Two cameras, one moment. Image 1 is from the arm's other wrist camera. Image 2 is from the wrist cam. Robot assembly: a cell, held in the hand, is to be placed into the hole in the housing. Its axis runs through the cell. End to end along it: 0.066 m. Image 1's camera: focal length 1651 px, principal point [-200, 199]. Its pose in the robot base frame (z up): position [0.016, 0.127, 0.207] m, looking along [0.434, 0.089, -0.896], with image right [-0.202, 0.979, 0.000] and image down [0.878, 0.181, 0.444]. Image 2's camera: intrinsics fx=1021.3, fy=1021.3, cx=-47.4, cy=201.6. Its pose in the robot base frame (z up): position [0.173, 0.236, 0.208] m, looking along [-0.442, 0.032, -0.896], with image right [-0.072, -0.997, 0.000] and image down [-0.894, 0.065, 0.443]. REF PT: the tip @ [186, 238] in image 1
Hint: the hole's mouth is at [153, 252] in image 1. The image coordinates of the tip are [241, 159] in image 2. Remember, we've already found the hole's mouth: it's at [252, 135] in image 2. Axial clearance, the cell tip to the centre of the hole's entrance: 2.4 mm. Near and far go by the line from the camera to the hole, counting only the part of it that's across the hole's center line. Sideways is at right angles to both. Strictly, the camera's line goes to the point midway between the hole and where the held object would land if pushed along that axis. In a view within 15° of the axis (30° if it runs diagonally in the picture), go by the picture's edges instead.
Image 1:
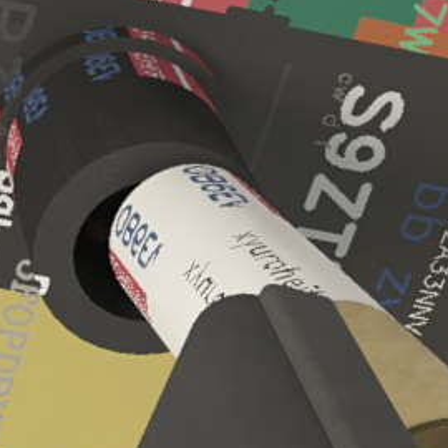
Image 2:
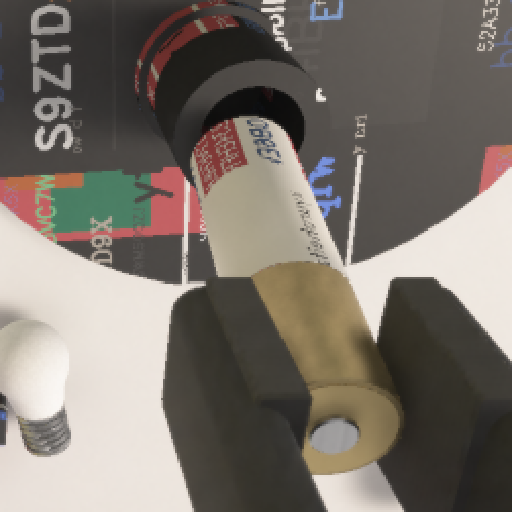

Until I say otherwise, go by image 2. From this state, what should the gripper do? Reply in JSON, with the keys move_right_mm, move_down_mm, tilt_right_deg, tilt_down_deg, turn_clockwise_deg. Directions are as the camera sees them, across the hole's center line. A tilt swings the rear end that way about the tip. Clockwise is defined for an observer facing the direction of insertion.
{"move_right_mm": 2.1, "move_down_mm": -3.8, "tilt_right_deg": 3, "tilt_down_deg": -9, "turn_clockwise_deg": 0}
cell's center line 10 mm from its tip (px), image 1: [214, 269]
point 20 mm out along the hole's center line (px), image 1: [189, 340]
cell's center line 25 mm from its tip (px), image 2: [269, 243]
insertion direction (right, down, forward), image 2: [0.00, -0.44, 0.90]
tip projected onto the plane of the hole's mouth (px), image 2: [238, 154]
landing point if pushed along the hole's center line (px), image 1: [182, 229]

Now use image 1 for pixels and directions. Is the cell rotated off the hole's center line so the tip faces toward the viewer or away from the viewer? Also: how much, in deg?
5 degrees away

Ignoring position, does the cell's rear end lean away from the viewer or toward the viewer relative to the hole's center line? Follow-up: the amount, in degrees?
5 degrees toward

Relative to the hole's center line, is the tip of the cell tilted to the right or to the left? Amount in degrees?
8 degrees left
